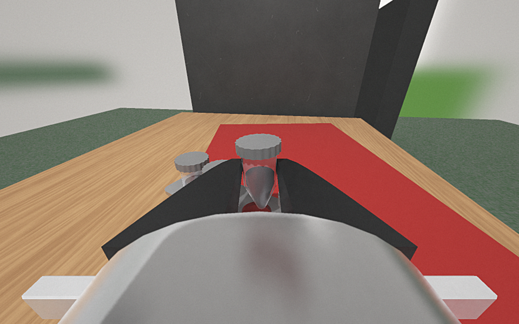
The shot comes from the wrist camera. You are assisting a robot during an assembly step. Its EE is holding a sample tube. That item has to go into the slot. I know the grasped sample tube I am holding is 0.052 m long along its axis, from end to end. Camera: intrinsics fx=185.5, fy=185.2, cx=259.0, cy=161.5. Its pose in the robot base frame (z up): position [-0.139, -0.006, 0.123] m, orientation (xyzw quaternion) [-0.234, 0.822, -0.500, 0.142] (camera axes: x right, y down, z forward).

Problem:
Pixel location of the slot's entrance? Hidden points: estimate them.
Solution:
[256, 211]
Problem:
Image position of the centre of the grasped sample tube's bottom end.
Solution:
[261, 206]
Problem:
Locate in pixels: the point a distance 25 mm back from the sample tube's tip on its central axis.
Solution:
[260, 177]
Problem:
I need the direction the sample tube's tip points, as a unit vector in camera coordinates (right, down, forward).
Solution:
[0.05, 0.90, 0.44]
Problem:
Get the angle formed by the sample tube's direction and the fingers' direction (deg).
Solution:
90
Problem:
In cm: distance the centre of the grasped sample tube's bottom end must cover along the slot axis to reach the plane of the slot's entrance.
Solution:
0.74 cm
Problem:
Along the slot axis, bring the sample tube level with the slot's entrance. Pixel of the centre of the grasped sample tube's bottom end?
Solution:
[261, 214]
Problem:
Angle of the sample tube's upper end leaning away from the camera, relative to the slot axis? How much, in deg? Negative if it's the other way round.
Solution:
1
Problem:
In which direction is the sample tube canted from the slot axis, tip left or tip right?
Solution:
right
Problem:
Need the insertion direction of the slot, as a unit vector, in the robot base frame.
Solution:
[0.00, 0.00, -1.00]
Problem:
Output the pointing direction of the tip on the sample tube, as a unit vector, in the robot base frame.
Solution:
[-0.05, -0.01, -1.00]
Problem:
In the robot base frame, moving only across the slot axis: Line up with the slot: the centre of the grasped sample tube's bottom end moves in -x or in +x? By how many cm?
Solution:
0.48 cm +x
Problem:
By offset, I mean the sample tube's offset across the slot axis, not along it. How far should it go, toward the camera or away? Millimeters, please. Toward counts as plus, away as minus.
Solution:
-2.9 mm
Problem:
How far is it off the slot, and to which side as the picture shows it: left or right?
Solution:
3.9 mm to the right
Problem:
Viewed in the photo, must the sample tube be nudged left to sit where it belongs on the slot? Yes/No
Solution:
Yes
